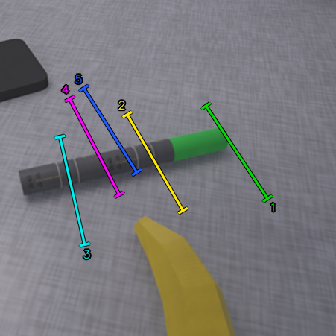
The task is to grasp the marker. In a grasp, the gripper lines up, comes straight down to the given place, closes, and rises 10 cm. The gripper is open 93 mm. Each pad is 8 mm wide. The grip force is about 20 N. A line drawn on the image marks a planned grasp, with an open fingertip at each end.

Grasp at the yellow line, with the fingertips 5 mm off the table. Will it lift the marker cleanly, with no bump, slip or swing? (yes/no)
yes
